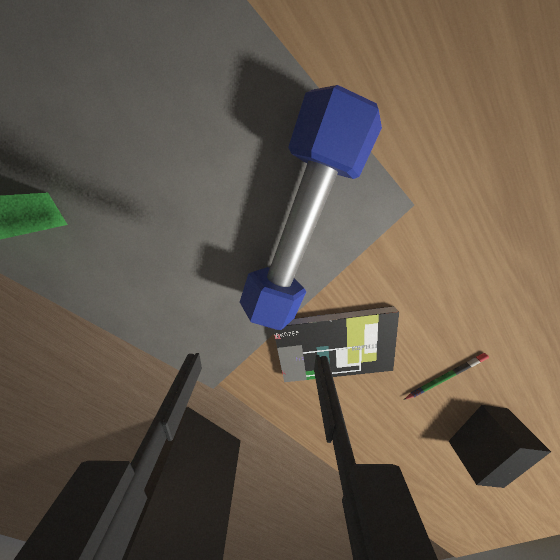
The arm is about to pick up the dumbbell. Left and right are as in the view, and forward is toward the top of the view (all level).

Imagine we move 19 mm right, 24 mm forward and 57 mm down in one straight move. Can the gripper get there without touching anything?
Yes

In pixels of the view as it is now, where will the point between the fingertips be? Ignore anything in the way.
[288, 278]

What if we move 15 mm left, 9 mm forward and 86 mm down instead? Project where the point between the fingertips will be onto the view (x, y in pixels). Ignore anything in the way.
[249, 279]

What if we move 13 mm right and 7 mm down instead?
[282, 352]

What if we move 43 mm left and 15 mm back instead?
[184, 380]

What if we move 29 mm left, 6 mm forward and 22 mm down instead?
[214, 328]

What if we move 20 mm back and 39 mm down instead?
[263, 341]

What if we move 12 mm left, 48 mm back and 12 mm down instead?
[246, 398]

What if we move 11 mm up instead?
[255, 378]

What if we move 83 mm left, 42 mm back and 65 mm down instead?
[175, 341]
